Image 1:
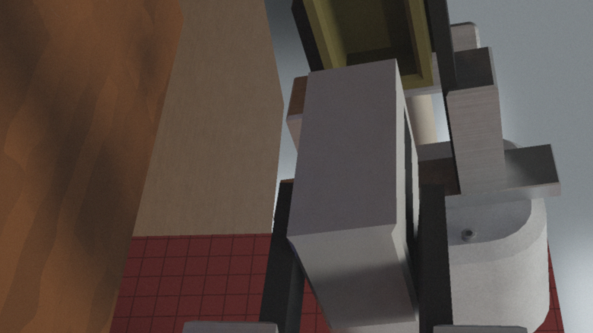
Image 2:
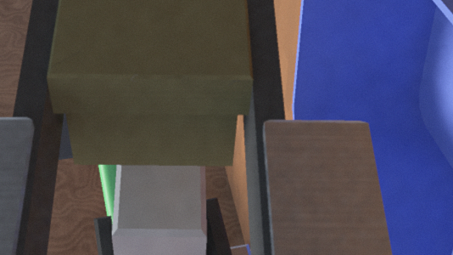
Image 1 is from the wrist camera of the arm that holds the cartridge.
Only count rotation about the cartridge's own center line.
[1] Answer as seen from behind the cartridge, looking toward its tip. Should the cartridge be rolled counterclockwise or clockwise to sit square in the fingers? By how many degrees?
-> 12° clockwise
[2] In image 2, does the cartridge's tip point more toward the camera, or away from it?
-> Toward
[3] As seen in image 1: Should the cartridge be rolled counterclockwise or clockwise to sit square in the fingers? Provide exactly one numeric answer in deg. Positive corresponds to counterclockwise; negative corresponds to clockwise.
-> -12
